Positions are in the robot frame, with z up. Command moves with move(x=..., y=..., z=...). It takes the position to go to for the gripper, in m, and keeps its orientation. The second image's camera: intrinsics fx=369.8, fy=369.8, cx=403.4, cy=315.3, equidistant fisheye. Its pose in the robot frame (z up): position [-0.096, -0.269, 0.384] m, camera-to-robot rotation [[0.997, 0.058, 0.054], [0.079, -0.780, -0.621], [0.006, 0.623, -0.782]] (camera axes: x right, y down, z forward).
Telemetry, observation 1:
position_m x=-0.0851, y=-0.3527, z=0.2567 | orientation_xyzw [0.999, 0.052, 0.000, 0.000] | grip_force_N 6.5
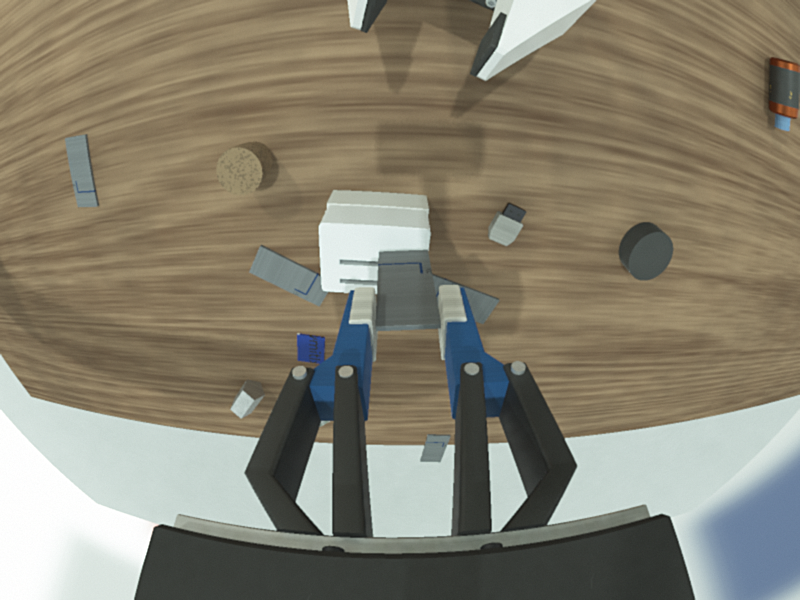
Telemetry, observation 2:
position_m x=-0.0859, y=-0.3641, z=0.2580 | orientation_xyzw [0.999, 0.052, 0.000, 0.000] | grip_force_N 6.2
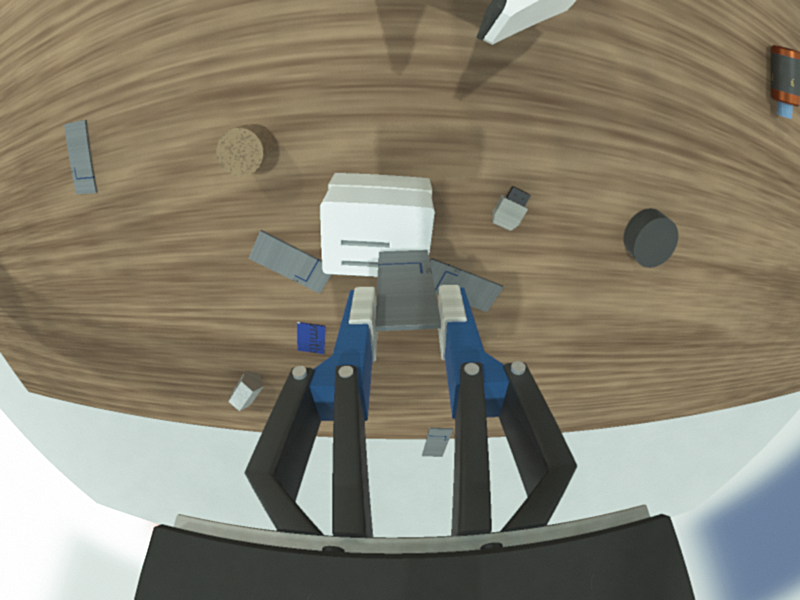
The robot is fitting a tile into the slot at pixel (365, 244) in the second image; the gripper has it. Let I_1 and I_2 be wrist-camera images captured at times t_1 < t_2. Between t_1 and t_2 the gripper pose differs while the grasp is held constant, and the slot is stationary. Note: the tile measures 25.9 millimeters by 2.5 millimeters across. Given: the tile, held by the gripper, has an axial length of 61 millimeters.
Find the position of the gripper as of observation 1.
x=-0.0851, y=-0.3527, z=0.2567
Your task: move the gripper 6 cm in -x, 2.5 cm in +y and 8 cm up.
move(x=-0.1459, y=-0.3391, z=0.3380)
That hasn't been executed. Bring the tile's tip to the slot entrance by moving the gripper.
move(x=-0.1064, y=-0.3635, z=0.2526)
